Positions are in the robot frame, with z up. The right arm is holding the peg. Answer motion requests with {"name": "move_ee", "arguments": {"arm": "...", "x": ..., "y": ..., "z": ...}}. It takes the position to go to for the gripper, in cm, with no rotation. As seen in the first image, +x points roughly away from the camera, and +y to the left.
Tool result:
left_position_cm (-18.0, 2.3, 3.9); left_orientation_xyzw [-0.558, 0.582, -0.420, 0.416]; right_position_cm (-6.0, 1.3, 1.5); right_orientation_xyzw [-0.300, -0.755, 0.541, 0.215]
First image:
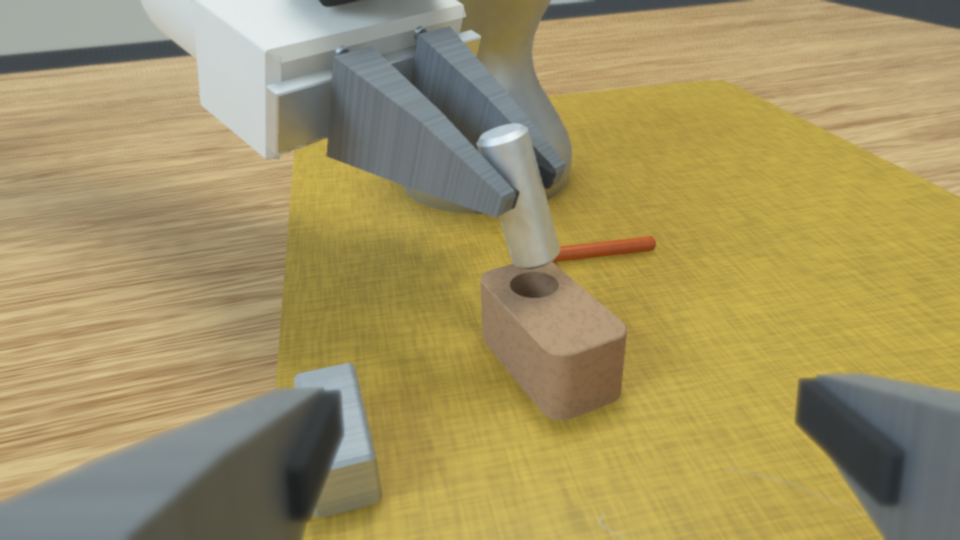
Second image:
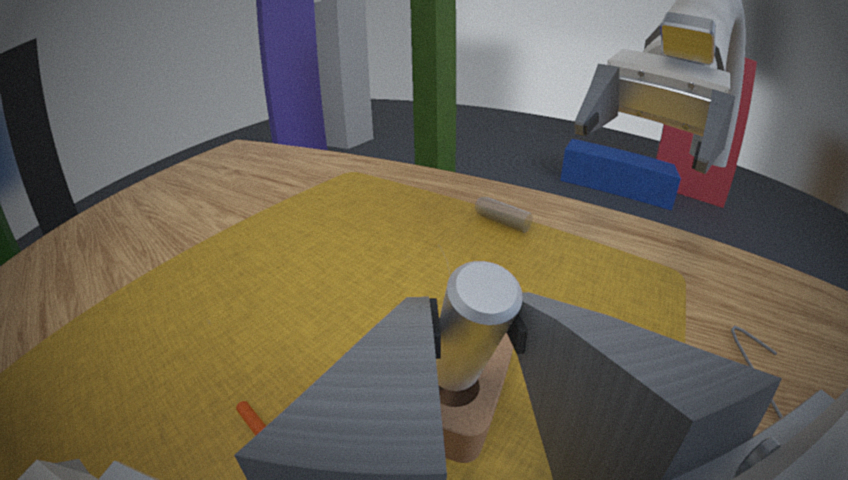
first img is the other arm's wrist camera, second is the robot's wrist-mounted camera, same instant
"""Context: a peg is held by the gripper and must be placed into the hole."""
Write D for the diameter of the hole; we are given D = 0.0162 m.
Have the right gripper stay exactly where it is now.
{"name": "move_ee", "arguments": {"arm": "right", "x": -6.0, "y": 1.3, "z": 1.5}}
